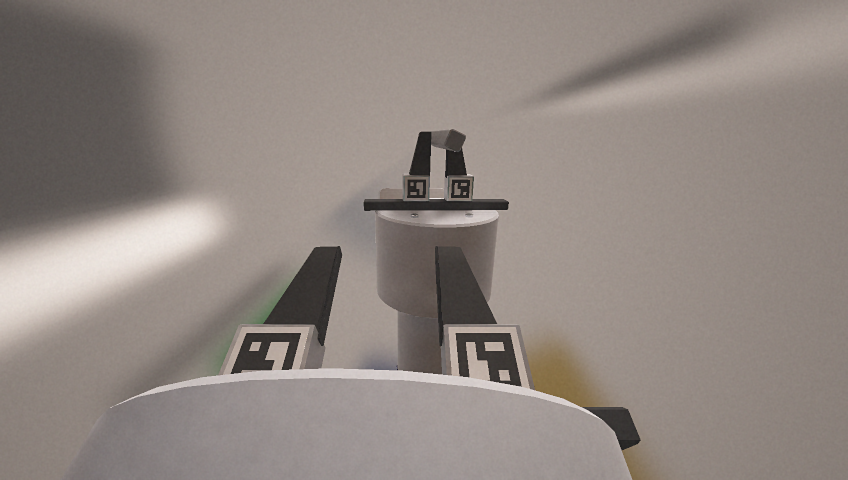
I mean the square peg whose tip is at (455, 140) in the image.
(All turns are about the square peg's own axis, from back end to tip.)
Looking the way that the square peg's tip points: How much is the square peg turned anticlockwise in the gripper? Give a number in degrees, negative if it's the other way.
23
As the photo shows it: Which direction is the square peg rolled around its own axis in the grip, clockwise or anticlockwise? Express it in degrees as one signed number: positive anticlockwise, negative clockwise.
-23
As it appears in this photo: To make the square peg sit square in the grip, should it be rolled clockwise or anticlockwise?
Anticlockwise
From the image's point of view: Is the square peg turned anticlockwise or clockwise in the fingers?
Clockwise
